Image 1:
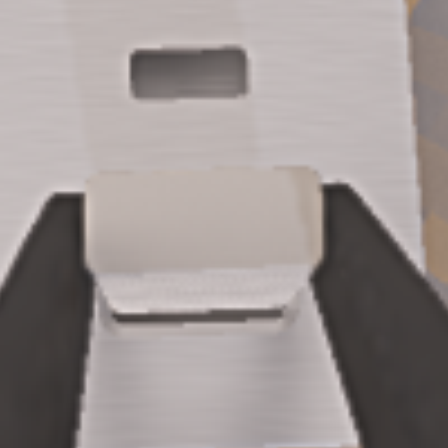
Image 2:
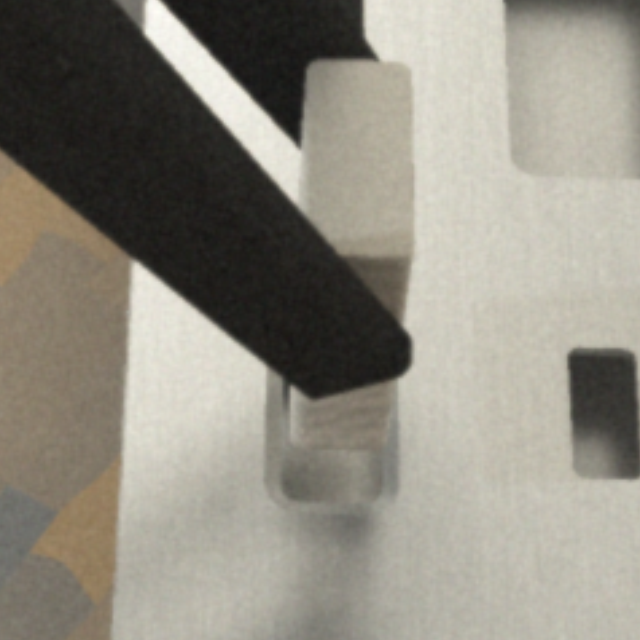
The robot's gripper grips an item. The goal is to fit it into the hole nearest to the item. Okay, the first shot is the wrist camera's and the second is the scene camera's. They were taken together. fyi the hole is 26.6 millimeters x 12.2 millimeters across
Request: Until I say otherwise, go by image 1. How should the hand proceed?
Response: It's lined up and straight, so push it straight in.
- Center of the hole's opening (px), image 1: (198, 282)
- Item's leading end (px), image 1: (199, 271)
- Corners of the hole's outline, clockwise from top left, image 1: (109, 246), (283, 240), (287, 319), (111, 325)
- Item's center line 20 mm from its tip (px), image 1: (201, 249)
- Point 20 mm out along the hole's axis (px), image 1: (200, 262)
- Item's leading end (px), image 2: (338, 357)
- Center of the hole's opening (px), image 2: (332, 403)
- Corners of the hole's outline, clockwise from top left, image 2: (283, 310), (381, 313), (382, 500), (280, 497)
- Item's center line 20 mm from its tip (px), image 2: (348, 262)
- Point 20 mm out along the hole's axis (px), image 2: (342, 314)
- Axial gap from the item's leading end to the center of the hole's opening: 11 mm
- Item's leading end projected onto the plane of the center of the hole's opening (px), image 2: (333, 403)
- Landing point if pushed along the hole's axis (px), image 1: (198, 281)
